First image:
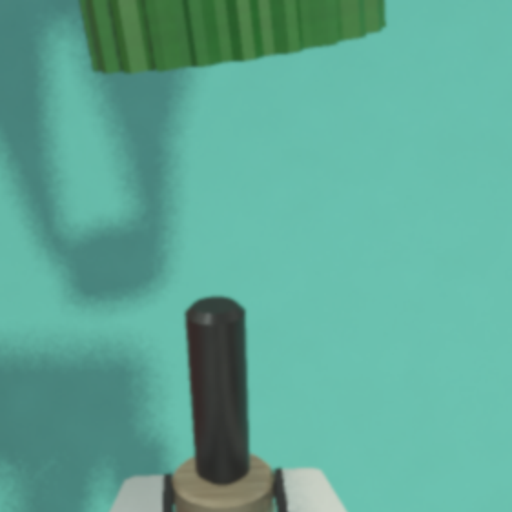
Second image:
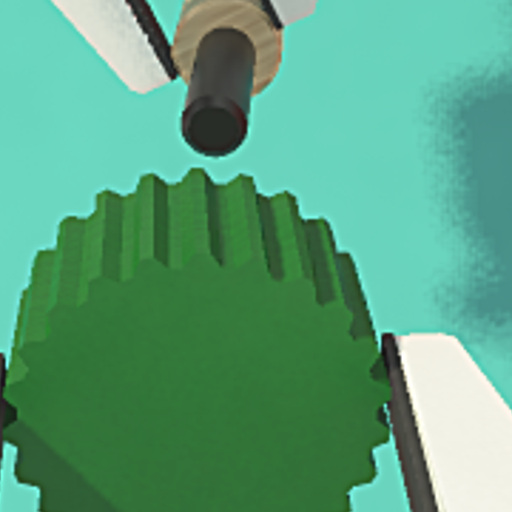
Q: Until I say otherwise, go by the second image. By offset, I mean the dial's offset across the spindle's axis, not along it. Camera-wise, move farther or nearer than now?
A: Nearer

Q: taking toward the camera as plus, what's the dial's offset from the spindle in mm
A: -8.5 mm

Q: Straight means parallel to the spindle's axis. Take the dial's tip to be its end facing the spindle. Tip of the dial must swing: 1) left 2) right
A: 2

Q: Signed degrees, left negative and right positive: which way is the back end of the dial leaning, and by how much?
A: +6°
